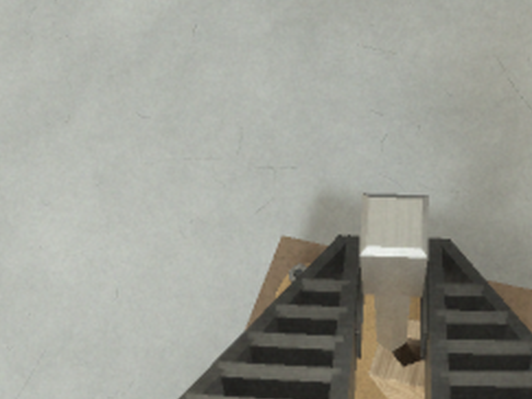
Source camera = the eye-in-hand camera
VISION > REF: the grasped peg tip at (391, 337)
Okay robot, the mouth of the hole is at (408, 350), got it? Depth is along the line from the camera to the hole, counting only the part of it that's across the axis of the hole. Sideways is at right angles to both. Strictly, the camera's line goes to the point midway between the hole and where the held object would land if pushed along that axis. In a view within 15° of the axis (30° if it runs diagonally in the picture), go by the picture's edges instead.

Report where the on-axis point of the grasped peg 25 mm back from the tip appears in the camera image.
(392, 306)

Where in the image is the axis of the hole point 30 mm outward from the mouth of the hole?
(383, 306)

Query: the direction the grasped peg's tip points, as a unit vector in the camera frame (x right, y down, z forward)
[-0.07, 0.45, 0.89]

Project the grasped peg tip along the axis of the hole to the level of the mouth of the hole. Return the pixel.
(400, 352)

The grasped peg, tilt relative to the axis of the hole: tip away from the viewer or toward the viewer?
away

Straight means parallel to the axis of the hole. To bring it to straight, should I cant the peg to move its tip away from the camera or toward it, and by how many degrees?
Tip toward the camera, 10°

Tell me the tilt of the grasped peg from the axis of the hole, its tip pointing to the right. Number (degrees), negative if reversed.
-8

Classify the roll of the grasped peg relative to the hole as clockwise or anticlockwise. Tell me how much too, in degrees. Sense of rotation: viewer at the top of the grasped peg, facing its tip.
16 deg anticlockwise

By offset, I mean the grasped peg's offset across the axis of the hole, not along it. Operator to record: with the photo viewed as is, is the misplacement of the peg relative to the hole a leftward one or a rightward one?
Leftward

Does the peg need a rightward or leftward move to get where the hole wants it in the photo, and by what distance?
Rightward, 1.9 mm
